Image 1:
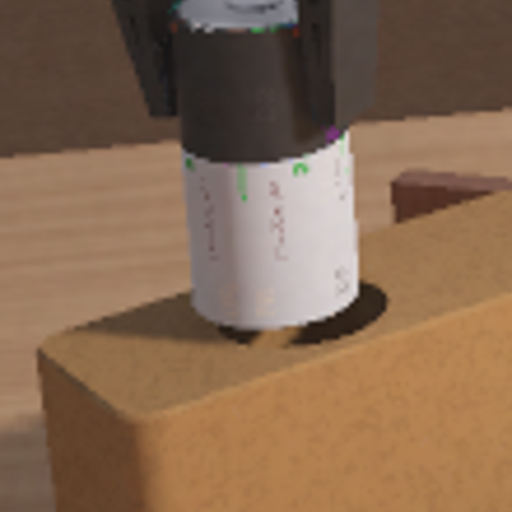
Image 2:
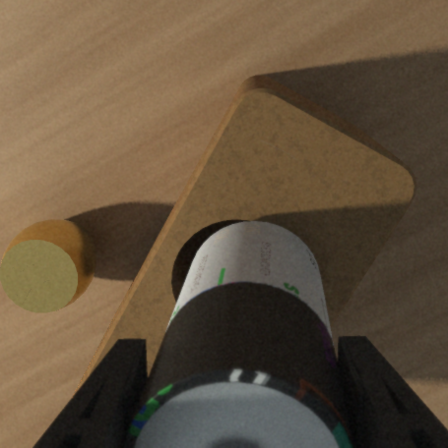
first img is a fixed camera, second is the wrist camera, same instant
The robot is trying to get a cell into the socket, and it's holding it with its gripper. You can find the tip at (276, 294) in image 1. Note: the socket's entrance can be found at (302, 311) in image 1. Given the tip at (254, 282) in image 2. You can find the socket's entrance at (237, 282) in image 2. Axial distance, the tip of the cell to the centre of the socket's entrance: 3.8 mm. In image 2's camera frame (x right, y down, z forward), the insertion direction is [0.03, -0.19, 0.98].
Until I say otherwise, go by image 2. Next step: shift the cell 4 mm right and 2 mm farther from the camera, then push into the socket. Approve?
Not yet. That move goes the wrong way. Swing the cell's rear end 2.4 deg right, pivoting on its tip. Shift the cell 4 mm left and 2 mm farther from the camera. Then slide it straight in.
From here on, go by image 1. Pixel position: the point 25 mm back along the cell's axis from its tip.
(267, 176)
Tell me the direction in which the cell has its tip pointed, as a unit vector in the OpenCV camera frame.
[0.04, 0.98, 0.21]
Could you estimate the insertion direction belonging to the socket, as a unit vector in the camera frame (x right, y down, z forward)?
[0.08, 0.98, 0.19]
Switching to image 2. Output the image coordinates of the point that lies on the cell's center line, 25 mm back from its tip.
(249, 336)
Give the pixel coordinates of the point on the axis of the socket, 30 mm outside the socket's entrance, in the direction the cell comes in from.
(232, 347)
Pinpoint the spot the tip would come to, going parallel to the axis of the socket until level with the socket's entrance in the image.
(254, 276)
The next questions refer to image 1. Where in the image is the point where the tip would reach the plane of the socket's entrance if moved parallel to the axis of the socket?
(278, 312)
